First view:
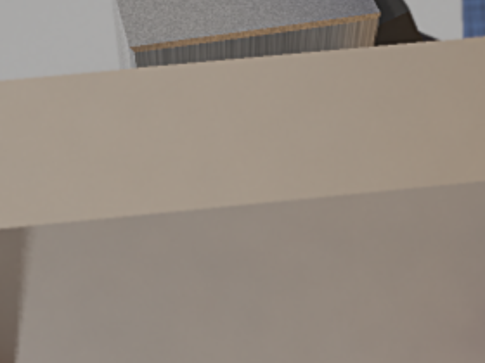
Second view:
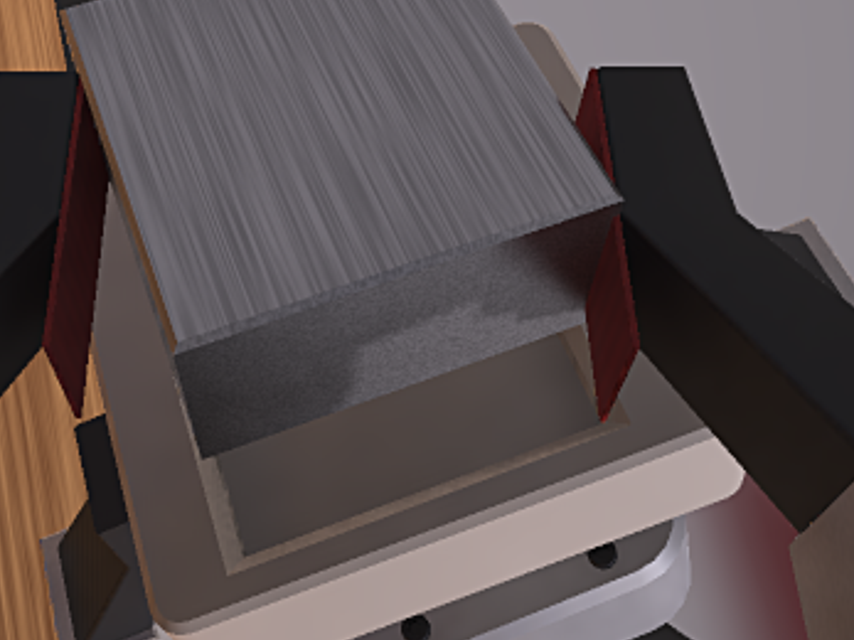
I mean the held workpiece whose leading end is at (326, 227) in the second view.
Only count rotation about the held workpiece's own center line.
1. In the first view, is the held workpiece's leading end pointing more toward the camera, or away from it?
toward
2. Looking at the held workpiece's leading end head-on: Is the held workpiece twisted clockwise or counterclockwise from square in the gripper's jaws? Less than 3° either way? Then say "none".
clockwise
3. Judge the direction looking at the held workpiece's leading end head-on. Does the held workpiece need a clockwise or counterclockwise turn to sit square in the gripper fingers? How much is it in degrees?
counterclockwise, 21°
